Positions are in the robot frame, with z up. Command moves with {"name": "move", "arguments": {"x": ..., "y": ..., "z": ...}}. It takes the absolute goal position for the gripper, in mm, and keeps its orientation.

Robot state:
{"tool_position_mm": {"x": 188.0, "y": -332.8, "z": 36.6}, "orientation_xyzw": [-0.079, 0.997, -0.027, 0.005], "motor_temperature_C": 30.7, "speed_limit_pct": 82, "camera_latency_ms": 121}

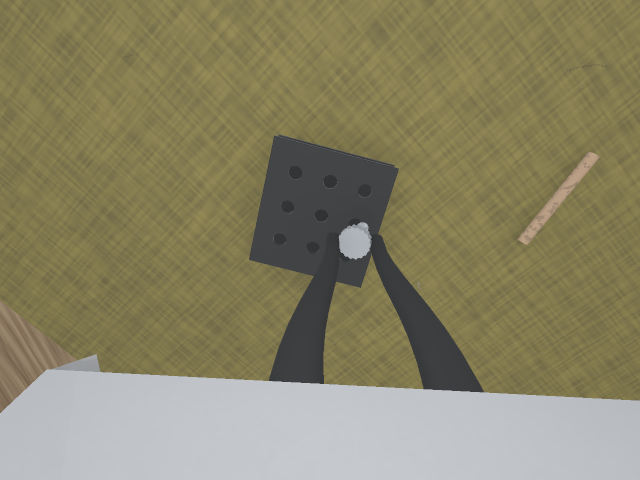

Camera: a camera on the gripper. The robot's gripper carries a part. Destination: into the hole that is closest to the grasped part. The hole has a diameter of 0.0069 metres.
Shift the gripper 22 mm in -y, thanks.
{"name": "move", "arguments": {"x": 188.0, "y": -354.8, "z": 36.6}}

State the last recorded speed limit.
82%
